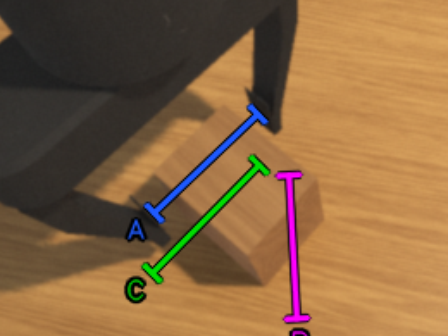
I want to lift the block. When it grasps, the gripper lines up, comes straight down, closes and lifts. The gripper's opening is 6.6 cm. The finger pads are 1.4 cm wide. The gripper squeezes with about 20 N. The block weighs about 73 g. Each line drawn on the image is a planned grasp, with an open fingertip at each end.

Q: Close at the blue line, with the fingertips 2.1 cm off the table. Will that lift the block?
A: Yes
